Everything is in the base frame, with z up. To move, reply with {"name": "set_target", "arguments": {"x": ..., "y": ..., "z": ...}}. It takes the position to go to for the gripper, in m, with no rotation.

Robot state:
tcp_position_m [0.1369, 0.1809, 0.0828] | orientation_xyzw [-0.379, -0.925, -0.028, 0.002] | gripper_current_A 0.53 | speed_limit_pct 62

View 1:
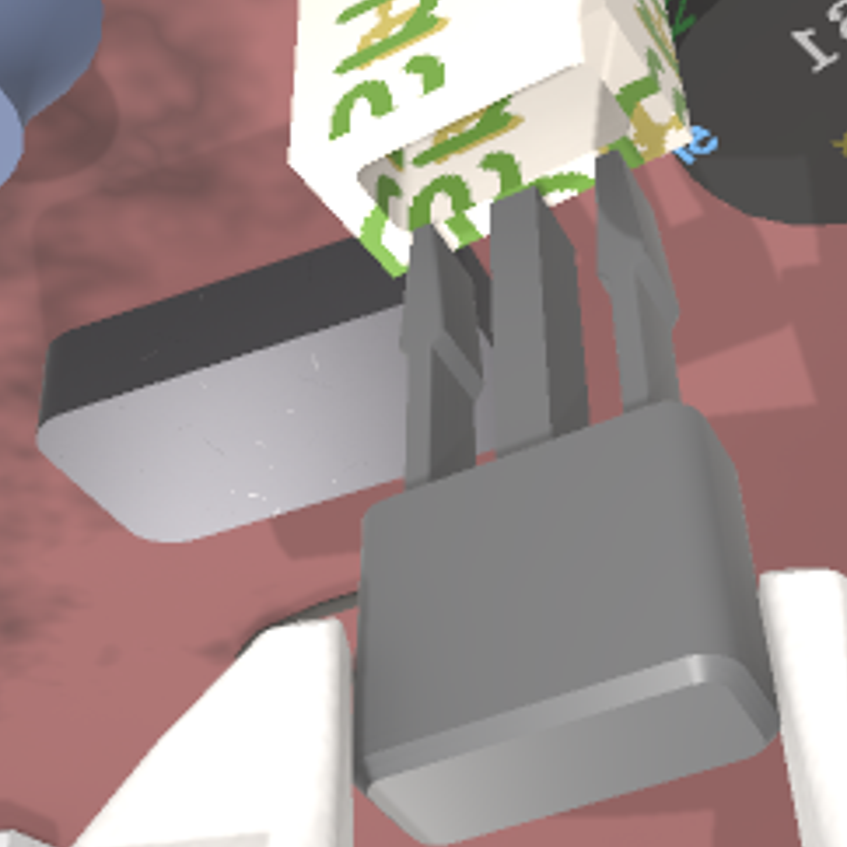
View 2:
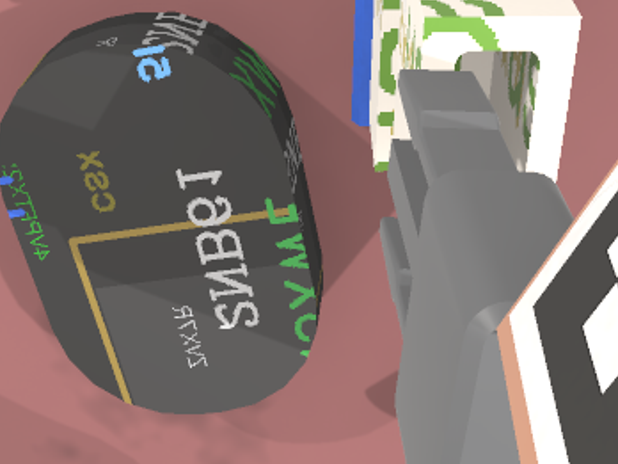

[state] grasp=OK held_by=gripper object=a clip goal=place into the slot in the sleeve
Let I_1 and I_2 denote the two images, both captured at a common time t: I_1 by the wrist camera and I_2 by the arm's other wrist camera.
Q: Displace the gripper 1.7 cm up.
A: {"name": "set_target", "arguments": {"x": 0.1369, "y": 0.1809, "z": 0.0998}}
